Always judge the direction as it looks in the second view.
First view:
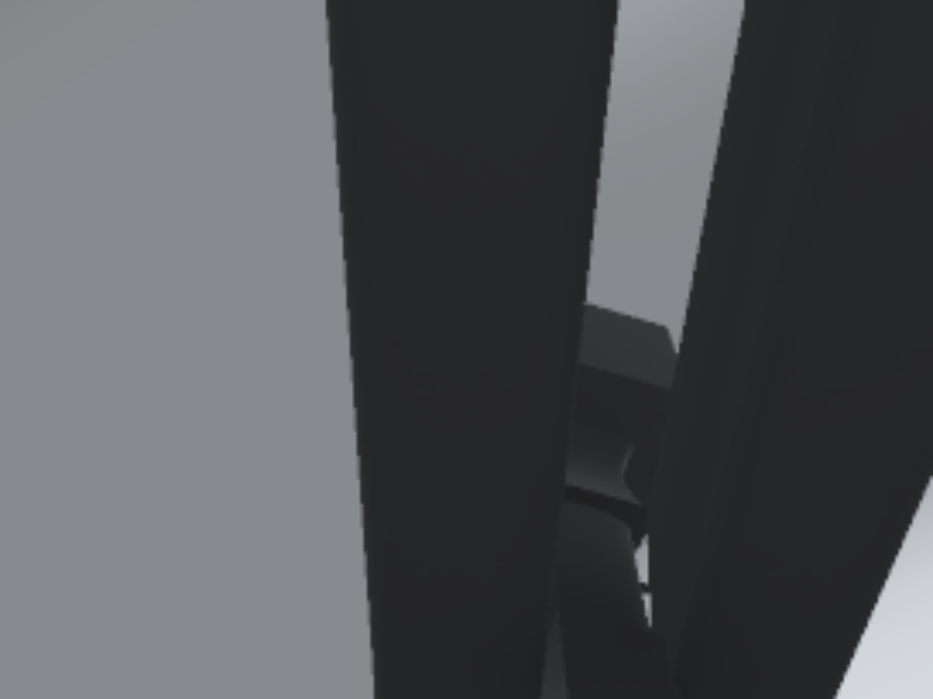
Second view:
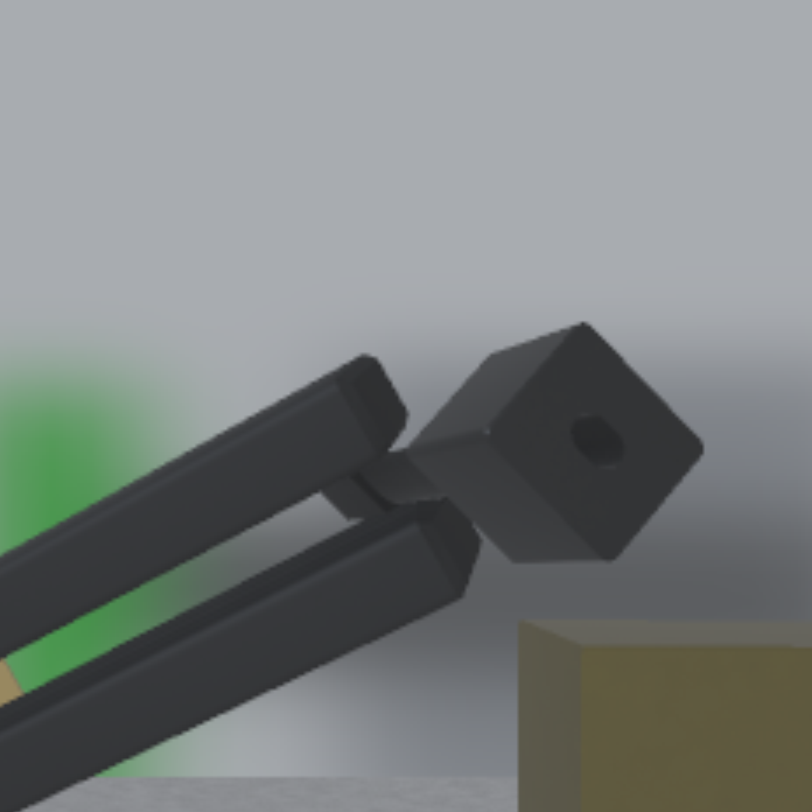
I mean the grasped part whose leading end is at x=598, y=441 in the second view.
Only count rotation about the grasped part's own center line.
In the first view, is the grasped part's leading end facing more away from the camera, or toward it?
away

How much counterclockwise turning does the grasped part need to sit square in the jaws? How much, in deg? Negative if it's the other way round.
-16

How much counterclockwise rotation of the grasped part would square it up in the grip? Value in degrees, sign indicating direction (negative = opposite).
-16
